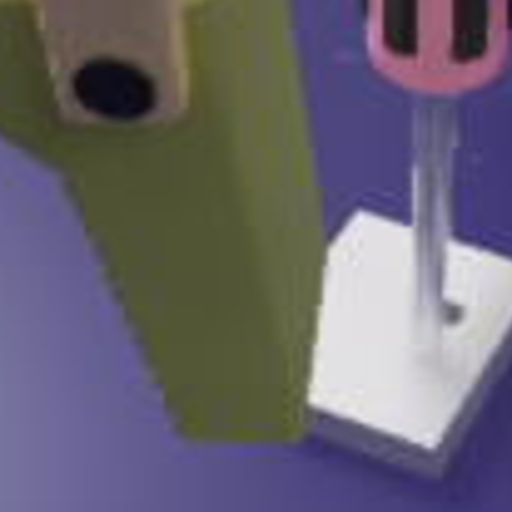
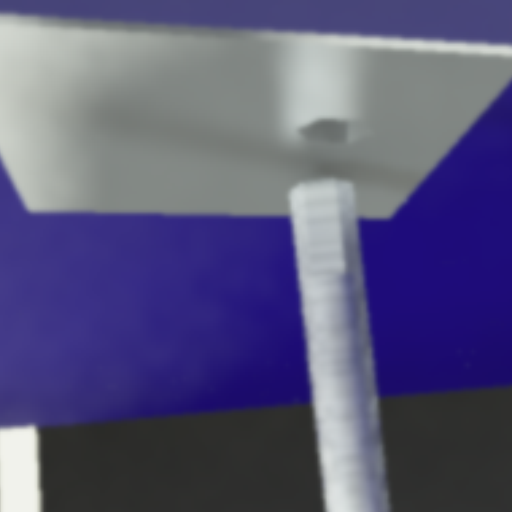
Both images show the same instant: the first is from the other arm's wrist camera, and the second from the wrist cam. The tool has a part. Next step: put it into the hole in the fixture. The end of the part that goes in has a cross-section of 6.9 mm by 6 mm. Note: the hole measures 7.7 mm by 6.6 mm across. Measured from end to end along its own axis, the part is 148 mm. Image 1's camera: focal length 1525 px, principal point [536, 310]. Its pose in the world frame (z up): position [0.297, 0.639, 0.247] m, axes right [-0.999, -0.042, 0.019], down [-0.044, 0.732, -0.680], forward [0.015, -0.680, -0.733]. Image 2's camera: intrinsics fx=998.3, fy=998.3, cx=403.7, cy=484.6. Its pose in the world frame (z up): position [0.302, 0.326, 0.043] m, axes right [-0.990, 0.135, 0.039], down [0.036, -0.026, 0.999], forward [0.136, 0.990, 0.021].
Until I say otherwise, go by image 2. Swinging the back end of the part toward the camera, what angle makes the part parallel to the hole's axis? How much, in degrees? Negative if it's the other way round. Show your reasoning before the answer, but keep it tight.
If it were straight, the part would be seen about 74° from end-on
It's seen about 77° from end-on
Its back end leans 77 - 74 = 3° away from the camera, so its leading end points toward the camera
So: +3
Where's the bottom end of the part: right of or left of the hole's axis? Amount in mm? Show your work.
Leading end at [320, 185], hole at [334, 131]
Gap along the axis ≈ 2.2 mm
Pushed straight in, it lands at [320, 165]
Its miss has a component of 16.0 px left
Scale that way ≈ 9.78 px/mm
Offset = 16.0 / 9.78 = 1.6 mm
So: Left, 1.6 mm
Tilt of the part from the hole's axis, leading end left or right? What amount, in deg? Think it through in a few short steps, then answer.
Leading end at [320, 185]
30 mm back along its center line: [352, 461]
If it were straight, that would be at [332, 463]
The difference has a component of 20.4 px right
At about 9.16 px/mm, that's 20.4 / 9.16 = 2.2 mm
Its back end leans asin(2.2 / 30) = 4° that way, so its leading end points left
So: Left, 4 degrees
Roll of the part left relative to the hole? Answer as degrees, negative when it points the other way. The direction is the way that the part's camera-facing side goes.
+14
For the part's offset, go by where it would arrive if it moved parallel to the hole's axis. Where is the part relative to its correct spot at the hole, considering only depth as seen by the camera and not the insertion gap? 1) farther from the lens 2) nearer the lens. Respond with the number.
1
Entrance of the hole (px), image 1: [449, 313]
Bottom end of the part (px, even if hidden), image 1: [426, 342]
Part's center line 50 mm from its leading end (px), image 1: [432, 173]
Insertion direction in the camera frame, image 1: [-0.02, 0.68, 0.73]
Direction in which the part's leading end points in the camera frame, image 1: [-0.08, 0.63, 0.77]
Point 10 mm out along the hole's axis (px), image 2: [338, 234]
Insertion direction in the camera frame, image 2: [-0.04, -1.00, -0.02]
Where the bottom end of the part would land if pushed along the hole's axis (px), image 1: [426, 349]
